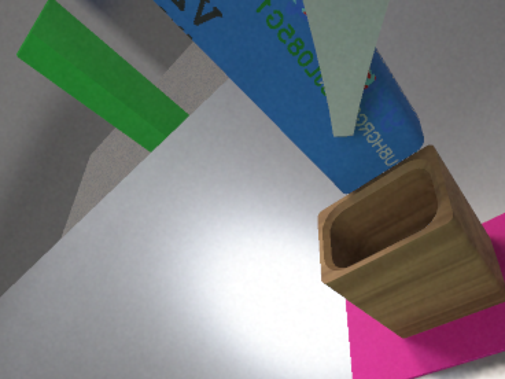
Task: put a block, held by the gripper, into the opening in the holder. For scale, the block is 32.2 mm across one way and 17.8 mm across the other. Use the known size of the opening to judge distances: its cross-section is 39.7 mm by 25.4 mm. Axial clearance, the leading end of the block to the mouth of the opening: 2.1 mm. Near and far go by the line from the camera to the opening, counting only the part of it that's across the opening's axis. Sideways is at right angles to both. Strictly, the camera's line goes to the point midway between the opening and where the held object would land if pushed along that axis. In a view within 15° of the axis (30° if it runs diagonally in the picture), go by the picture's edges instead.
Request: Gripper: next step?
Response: Move the block 13 mm left and 19 mm closer to the camera. Then slide it straight in.
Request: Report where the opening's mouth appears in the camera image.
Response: (375, 216)
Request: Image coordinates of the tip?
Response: (379, 156)
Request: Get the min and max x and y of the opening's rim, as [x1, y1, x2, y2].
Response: [326, 164, 435, 265]
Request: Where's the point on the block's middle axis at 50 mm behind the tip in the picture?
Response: (275, 23)
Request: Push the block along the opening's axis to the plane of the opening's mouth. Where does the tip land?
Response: (382, 160)
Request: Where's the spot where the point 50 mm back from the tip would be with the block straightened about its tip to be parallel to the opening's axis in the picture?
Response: (275, 23)
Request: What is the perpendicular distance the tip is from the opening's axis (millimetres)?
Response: 23 mm
